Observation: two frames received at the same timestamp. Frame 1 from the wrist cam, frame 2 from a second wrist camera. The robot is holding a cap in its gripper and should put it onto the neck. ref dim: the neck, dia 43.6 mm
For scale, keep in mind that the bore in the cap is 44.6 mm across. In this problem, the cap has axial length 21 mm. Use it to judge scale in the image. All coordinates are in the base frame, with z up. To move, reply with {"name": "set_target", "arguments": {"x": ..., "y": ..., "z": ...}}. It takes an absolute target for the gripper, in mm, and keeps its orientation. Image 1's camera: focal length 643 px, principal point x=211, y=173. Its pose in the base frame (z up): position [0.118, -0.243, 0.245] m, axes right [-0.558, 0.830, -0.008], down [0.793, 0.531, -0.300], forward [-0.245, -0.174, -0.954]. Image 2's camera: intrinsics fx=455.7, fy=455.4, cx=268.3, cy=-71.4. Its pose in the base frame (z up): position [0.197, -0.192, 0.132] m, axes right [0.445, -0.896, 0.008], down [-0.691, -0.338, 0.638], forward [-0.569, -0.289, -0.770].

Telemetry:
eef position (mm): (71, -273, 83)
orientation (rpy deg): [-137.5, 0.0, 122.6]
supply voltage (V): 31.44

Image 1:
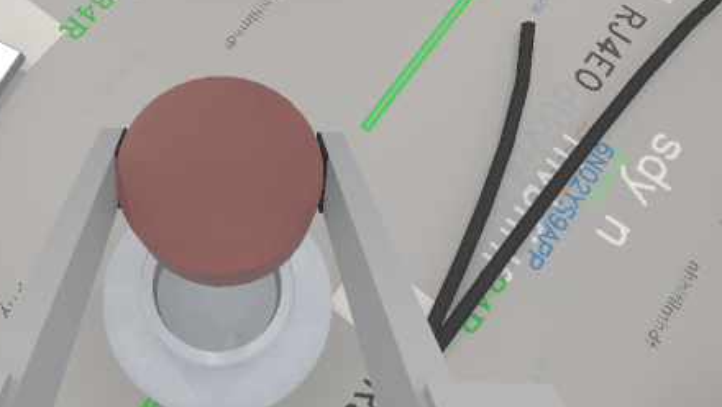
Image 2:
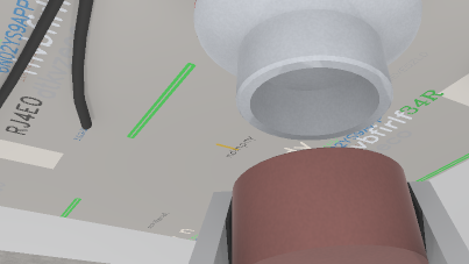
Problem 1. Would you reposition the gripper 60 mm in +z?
{"name": "set_target", "arguments": {"x": 71, "y": -273, "z": 143}}
